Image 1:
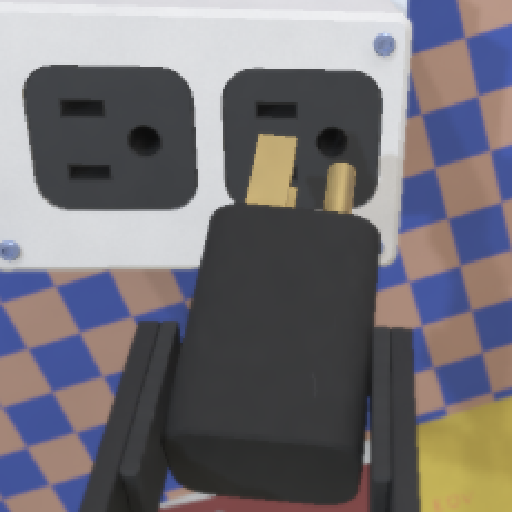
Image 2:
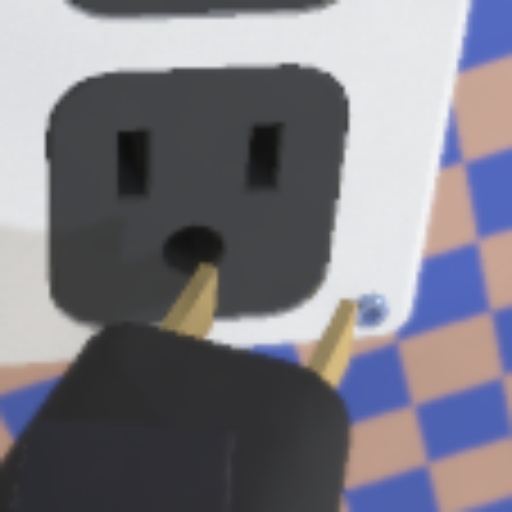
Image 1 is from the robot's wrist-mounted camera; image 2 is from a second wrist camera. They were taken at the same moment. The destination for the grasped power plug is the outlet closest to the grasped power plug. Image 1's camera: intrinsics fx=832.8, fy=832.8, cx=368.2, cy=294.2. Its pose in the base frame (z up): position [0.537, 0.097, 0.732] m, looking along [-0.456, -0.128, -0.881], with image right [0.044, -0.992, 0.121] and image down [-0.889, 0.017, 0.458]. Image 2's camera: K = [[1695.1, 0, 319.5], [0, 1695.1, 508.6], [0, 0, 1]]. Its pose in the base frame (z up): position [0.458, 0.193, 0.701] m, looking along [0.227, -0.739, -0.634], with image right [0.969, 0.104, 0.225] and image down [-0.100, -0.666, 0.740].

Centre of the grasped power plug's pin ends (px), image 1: (308, 166)
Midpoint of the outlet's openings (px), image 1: (302, 142)
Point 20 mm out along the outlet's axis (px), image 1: (308, 176)
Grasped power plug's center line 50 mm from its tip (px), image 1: (269, 430)
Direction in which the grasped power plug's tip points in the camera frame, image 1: [0.07, -0.83, 0.56]
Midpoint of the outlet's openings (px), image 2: (196, 205)
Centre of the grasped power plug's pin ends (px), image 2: (271, 359)
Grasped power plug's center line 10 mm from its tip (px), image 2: (238, 419)
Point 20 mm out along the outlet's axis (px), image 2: (235, 343)
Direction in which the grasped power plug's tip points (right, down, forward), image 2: [0.26, -0.58, 0.77]
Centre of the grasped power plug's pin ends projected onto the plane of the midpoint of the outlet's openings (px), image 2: (223, 202)
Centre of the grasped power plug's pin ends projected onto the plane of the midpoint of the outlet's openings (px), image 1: (302, 129)
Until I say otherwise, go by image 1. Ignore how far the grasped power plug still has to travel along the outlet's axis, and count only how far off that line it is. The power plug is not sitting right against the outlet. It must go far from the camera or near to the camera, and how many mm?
Far from the camera, by 2.7 mm.
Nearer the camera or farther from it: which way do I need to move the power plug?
Farther from it.
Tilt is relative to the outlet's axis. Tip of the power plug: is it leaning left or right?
Right.
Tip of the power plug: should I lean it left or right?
Left.
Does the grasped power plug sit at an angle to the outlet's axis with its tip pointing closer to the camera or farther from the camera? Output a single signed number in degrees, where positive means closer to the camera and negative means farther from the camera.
28
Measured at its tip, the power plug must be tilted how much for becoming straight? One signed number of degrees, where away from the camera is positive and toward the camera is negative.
+28°
